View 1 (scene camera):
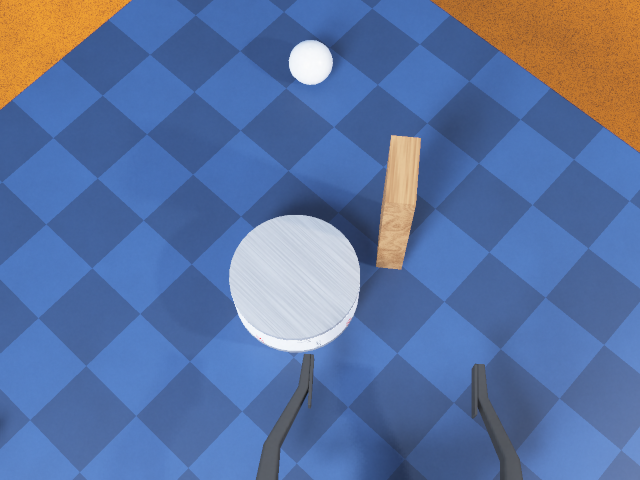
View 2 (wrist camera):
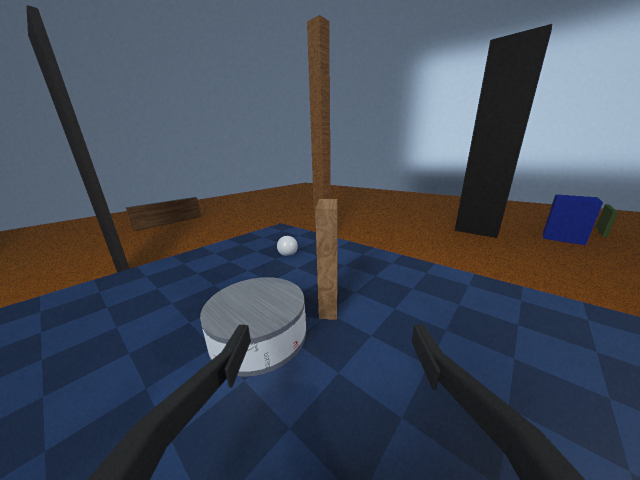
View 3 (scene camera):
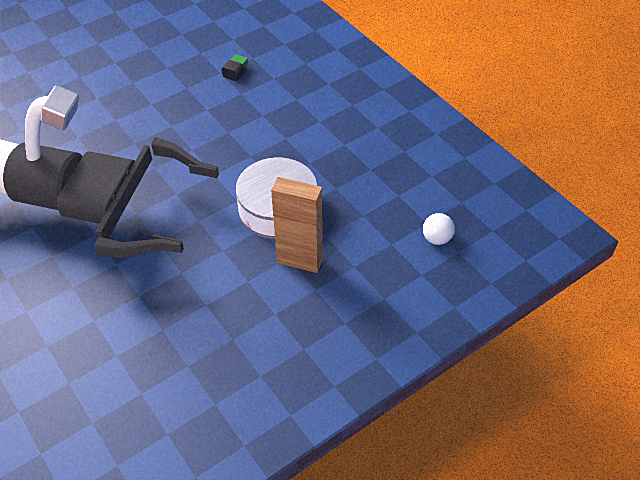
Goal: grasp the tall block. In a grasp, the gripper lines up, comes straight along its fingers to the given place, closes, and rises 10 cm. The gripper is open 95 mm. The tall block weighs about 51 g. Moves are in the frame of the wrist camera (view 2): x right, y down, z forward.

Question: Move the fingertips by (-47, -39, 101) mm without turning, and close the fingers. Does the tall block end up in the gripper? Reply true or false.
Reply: false

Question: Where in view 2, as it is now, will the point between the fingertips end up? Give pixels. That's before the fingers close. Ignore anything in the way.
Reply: (280, 255)
